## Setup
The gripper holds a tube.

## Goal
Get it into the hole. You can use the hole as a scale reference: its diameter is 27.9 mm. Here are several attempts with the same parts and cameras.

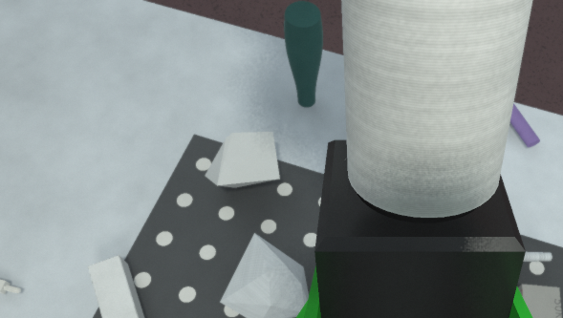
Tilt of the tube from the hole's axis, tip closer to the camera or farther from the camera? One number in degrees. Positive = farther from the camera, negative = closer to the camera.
0
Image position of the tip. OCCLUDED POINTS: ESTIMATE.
x=422, y=170

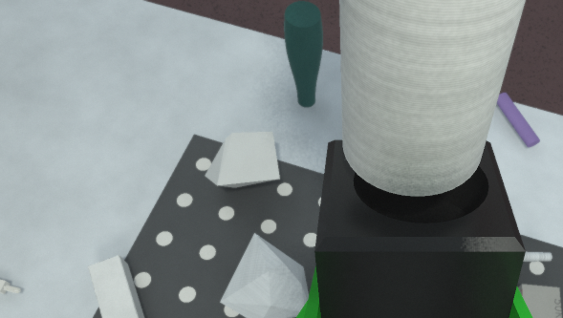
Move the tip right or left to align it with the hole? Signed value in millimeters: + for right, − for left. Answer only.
2.2
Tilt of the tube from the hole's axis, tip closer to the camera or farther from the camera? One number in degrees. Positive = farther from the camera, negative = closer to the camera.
13
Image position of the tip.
x=412, y=142

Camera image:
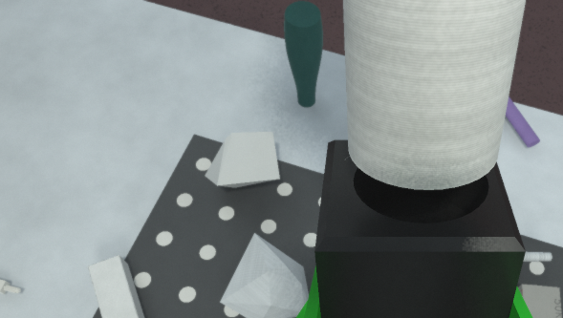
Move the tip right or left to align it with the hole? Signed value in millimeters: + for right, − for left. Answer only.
0.1
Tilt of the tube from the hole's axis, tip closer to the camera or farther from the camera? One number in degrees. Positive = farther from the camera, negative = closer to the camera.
0
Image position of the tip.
x=422, y=146

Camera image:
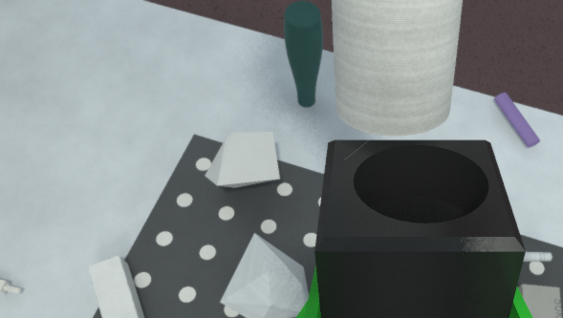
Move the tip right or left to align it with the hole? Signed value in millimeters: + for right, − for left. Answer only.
7.0
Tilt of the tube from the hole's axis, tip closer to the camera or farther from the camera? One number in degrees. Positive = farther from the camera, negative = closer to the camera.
0
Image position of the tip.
x=392, y=106

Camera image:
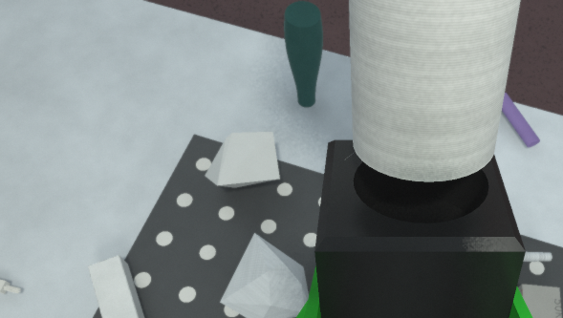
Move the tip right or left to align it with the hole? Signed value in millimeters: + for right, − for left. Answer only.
0.0
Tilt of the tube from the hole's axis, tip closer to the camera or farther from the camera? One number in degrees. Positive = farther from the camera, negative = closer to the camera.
0
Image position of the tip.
x=423, y=141

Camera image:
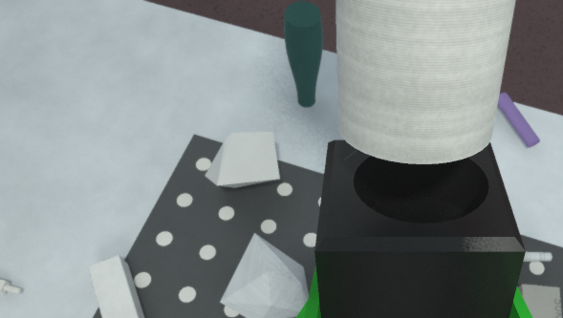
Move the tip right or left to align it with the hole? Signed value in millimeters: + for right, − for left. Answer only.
1.8
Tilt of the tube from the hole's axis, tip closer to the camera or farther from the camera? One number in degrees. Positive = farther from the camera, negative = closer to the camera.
-3
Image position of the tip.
x=414, y=125

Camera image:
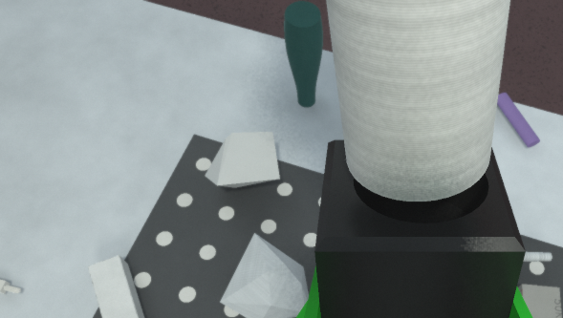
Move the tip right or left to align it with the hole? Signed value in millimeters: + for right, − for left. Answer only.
1.0
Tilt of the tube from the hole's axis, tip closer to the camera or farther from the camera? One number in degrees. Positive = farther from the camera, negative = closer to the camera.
7
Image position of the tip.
x=417, y=151

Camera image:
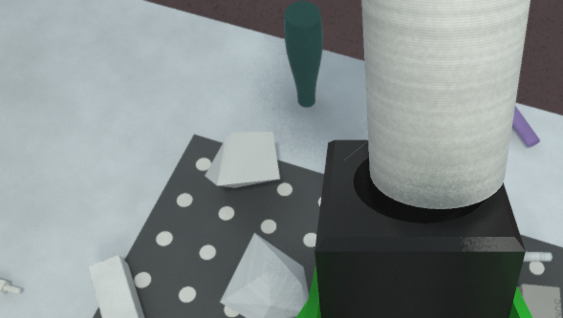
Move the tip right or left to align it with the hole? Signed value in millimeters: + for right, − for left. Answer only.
-3.1
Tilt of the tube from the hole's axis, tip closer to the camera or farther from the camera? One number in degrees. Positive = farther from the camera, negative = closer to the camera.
-1
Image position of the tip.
x=436, y=168
